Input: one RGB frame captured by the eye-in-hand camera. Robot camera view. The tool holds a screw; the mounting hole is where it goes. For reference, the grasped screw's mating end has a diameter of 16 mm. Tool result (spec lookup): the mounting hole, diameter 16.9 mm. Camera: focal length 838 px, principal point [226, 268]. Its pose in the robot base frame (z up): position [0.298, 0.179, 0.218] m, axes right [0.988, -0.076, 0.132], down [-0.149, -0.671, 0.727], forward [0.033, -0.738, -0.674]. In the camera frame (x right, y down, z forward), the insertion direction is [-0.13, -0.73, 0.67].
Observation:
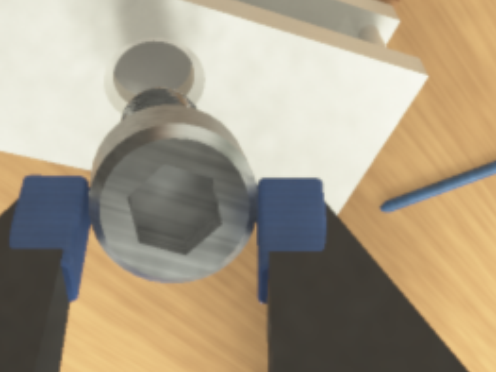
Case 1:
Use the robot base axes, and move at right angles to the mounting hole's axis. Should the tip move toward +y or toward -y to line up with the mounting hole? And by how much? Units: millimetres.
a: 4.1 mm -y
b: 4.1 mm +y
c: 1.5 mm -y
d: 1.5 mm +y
c
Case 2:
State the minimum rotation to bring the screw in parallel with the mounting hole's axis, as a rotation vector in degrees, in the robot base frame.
[22, -1, 0]
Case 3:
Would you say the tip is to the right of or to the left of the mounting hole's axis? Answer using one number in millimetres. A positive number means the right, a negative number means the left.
0.0
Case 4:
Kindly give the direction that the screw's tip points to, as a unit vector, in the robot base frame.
[-0.02, -0.37, -0.93]
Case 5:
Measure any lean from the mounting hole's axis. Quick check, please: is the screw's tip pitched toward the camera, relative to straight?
No
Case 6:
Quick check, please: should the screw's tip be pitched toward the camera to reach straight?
Yes
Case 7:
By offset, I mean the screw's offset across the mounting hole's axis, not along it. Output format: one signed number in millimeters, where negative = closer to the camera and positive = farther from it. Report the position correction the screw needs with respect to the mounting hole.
1.5
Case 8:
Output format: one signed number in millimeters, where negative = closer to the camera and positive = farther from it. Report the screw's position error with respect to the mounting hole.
-1.5
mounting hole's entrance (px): [154, 82]
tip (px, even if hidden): [160, 126]
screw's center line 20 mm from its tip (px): [166, 159]
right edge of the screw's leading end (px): [197, 122]
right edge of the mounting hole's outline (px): [195, 77]
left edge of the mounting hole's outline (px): [113, 87]
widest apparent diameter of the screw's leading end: 76 px
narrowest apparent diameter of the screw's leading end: 74 px
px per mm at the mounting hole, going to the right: 4.9
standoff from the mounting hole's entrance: 16.9 mm
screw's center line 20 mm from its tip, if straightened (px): [169, 197]
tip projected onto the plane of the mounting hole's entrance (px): [153, 76]
